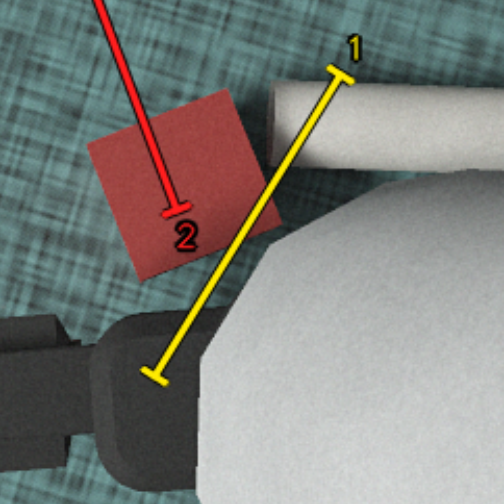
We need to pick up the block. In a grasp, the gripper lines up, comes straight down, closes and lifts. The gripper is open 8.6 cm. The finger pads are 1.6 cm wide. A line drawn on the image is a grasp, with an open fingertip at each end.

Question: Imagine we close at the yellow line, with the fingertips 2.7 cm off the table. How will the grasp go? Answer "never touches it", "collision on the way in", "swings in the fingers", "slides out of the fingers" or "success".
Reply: slides out of the fingers
